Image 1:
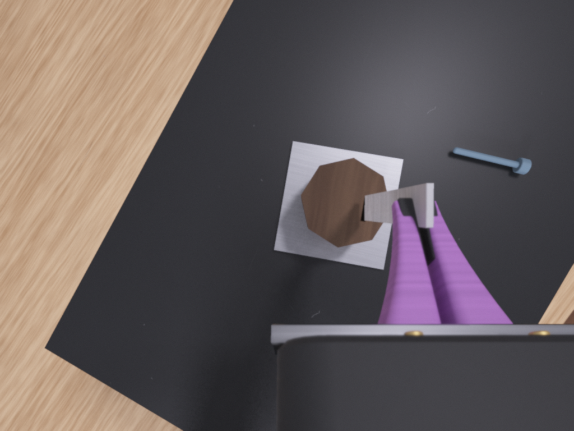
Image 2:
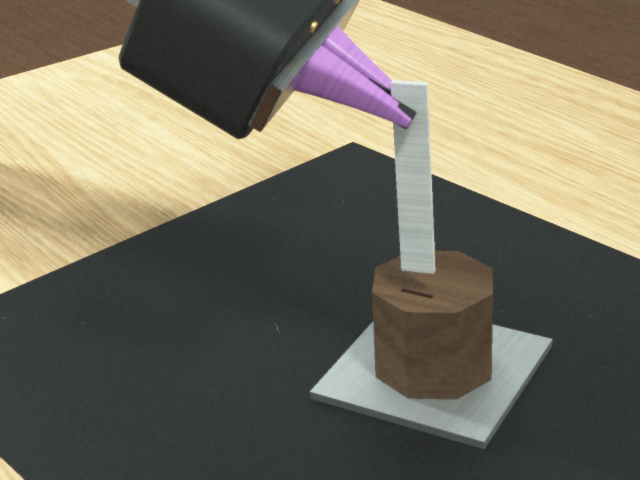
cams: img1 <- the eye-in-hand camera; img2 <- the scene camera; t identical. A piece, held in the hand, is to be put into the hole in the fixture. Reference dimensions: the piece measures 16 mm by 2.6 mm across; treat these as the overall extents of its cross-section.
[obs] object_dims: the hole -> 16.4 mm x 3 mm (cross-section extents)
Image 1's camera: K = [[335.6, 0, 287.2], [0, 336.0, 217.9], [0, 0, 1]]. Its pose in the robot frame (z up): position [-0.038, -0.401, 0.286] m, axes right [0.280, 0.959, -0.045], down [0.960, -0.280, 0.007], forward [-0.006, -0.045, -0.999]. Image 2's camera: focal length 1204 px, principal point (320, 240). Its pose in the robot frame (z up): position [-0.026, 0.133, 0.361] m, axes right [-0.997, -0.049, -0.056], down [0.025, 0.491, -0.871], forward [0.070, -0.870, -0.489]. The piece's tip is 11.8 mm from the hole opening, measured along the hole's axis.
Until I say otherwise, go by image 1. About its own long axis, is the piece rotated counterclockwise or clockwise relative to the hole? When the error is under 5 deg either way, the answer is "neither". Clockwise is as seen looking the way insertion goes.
counterclockwise
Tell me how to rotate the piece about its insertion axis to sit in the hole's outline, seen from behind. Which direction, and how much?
Clockwise, 10.0 degrees
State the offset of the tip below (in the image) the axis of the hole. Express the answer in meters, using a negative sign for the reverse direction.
-0.0006
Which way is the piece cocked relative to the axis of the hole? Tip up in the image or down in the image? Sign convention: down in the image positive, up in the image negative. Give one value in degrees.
-0.8
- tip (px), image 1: (366, 208)
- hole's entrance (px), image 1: (364, 209)
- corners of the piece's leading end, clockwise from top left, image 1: (364, 195), (368, 195), (368, 220), (364, 220)
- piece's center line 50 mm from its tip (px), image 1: (390, 207)
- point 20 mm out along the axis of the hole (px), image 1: (370, 208)
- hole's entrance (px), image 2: (416, 292)
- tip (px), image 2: (418, 270)
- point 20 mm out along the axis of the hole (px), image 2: (416, 256)
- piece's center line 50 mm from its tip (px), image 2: (413, 178)
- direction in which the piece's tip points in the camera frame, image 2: [0.08, 0.85, 0.52]
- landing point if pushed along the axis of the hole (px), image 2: (418, 291)
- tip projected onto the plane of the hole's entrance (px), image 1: (363, 208)
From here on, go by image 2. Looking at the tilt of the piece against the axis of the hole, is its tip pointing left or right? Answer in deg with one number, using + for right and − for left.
1.4
